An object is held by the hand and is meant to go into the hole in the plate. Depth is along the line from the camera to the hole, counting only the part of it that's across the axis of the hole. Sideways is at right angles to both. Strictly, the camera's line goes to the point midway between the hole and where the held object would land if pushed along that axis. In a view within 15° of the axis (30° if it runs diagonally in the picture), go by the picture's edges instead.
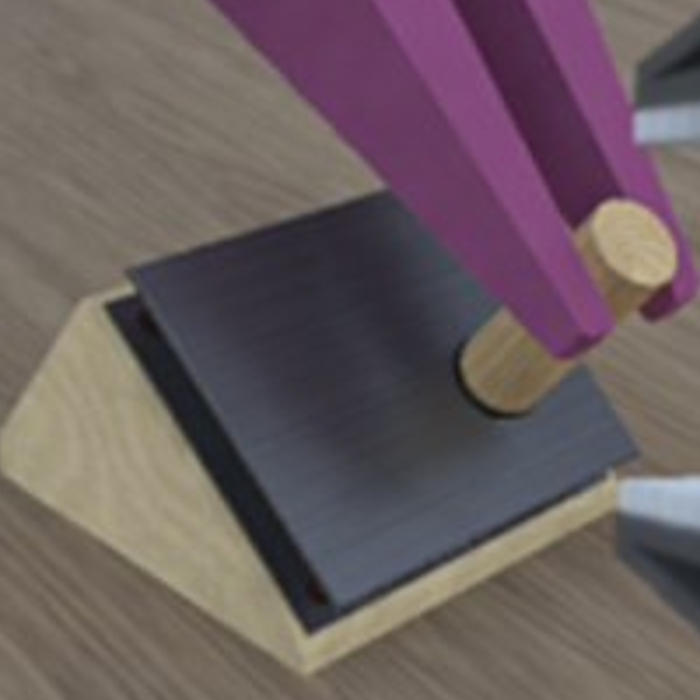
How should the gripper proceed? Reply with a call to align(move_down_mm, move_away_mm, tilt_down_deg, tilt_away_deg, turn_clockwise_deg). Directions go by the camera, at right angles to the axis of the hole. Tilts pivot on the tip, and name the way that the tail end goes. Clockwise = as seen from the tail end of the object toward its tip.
align(0.0, 0.0, 0, 0, 0)
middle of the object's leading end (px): (501, 372)
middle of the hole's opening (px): (496, 378)
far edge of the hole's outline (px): (520, 354)
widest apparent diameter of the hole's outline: 93 px
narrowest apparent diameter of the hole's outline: 69 px
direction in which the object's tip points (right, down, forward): [-0.54, 0.43, 0.72]
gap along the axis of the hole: 1.9 mm
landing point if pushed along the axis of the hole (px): (496, 378)
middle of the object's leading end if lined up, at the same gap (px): (501, 372)
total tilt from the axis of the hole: 0°
